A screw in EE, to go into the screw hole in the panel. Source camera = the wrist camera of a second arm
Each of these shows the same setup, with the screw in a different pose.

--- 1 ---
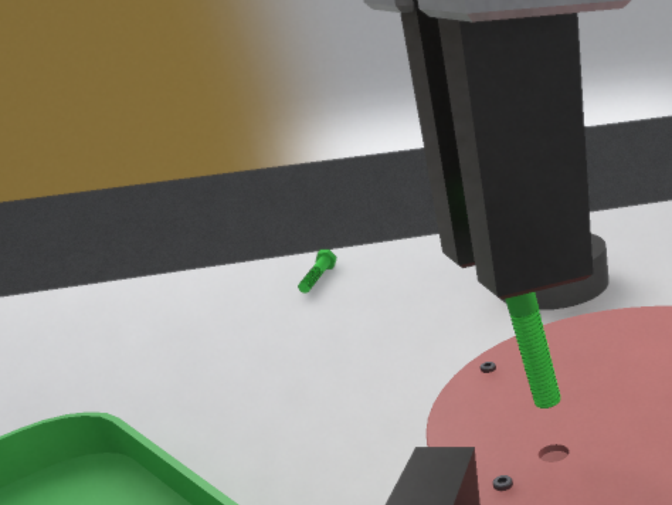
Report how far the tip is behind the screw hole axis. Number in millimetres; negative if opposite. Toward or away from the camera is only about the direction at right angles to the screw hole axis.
3.2

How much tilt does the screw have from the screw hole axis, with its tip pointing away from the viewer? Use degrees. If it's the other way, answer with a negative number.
3

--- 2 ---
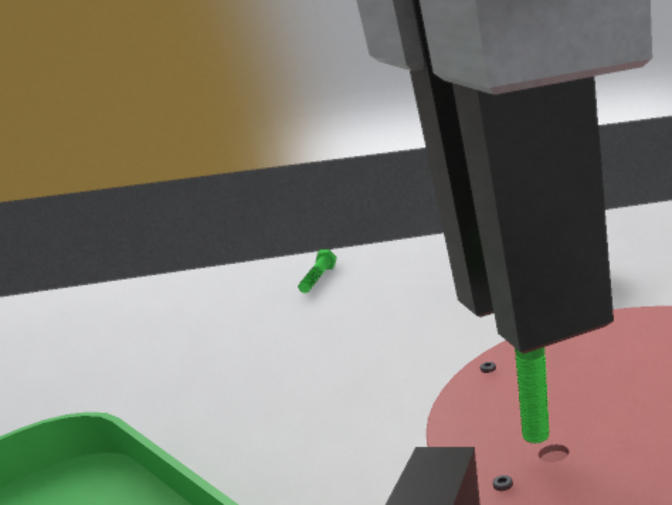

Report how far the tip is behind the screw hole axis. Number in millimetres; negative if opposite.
0.6

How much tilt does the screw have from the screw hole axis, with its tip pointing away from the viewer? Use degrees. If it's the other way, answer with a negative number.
9

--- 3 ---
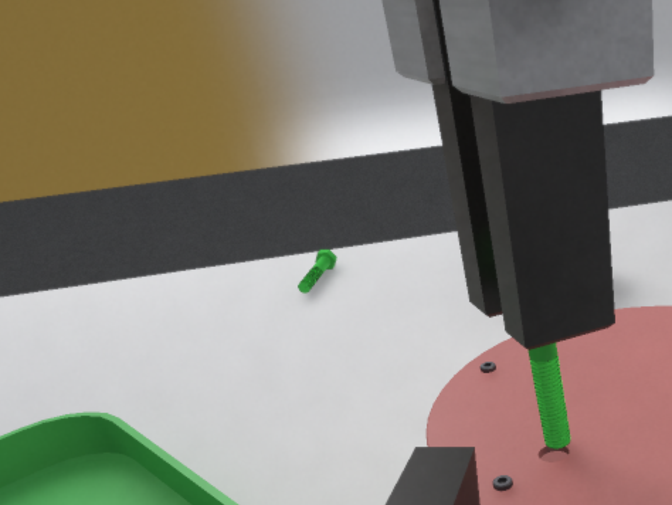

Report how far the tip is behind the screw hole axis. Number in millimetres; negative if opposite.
3.0

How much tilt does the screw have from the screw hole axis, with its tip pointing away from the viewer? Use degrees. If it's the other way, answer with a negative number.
2

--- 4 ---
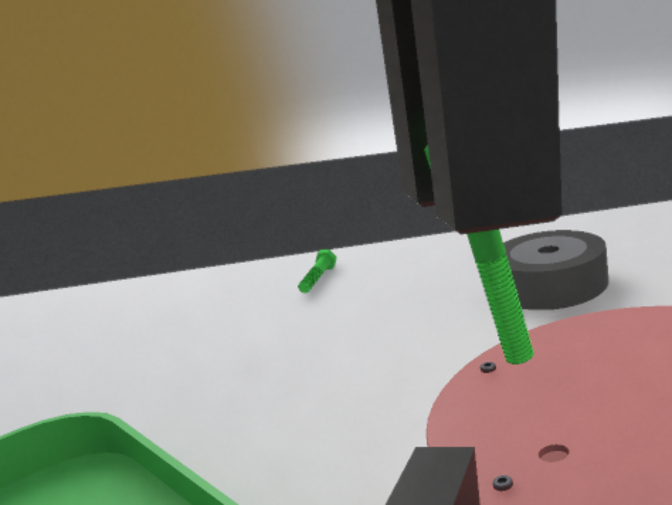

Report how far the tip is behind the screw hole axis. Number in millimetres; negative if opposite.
1.1

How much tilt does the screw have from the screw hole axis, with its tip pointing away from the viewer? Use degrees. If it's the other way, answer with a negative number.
4

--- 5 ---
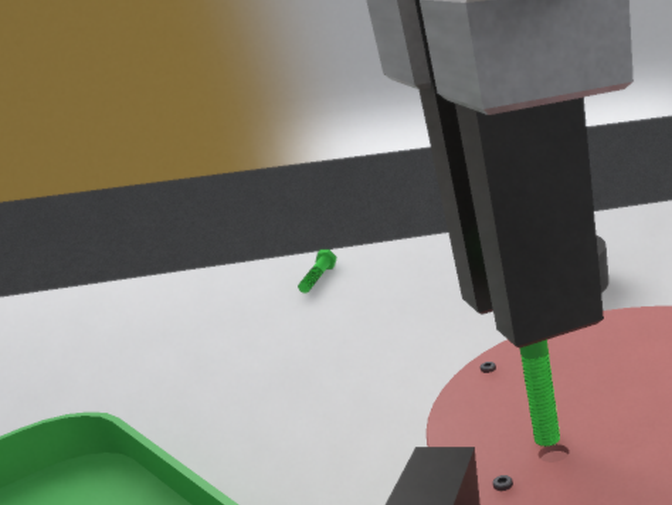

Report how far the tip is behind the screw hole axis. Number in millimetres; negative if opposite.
5.5

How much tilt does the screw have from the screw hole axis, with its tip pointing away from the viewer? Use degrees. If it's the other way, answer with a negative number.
0

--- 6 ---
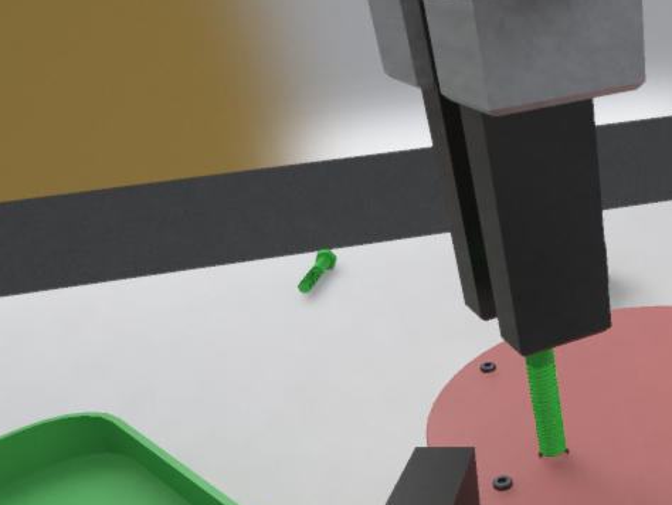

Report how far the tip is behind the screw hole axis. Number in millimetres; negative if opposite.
0.0

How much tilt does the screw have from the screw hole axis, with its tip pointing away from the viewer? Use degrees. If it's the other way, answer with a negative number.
0

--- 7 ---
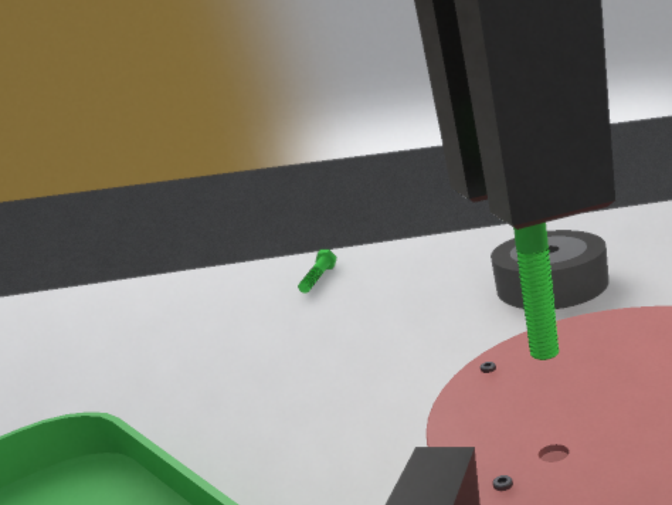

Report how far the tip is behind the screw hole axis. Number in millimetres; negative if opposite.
-0.3

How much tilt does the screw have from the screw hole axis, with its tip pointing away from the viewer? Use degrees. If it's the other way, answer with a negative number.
4
